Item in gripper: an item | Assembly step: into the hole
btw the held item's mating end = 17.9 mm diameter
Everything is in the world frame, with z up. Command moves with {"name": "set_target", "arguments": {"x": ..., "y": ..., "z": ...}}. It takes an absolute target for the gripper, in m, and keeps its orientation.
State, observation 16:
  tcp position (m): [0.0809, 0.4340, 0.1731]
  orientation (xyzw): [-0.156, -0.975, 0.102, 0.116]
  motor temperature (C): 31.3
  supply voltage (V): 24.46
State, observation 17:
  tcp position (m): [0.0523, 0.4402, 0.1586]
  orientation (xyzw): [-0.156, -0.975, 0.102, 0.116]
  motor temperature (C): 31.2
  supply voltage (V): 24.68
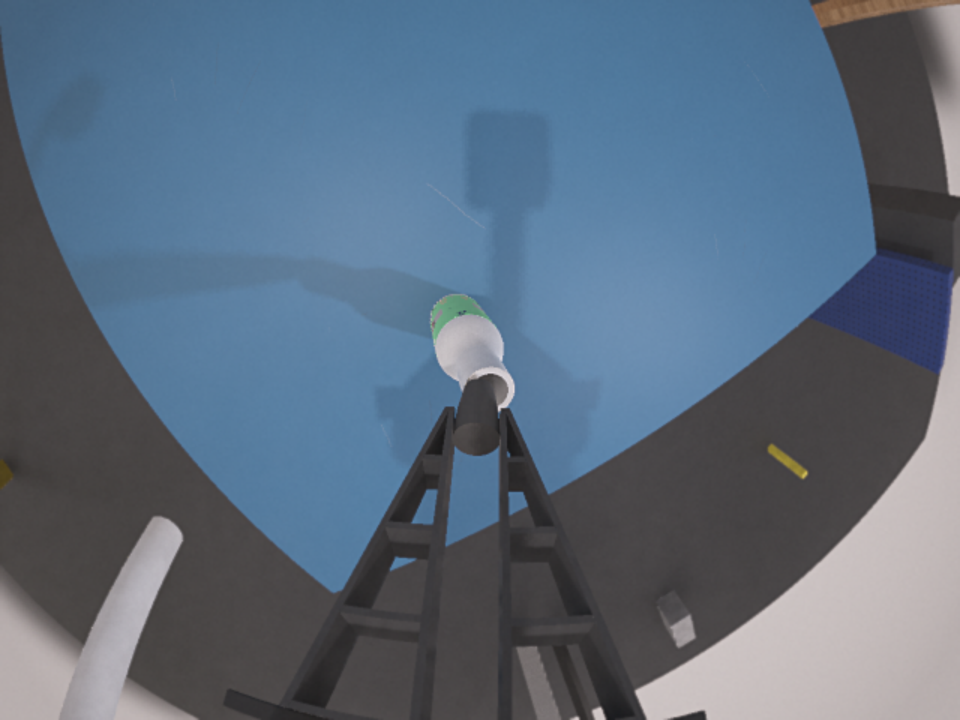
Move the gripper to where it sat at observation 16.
{"name": "set_target", "arguments": {"x": 0.0809, "y": 0.4340, "z": 0.1731}}
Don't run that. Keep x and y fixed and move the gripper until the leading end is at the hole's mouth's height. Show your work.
Now at [0.0523, 0.4402, 0.1586]
Move by [0.0000, 0.0000, -0.0057]
x: 0.0523 + 0.0000 = 0.0523
y: 0.4402 + 0.0000 = 0.4402
z: 0.1586 - 0.0057 = 0.1529
Final answer: {"name": "set_target", "arguments": {"x": 0.0523, "y": 0.4402, "z": 0.1529}}
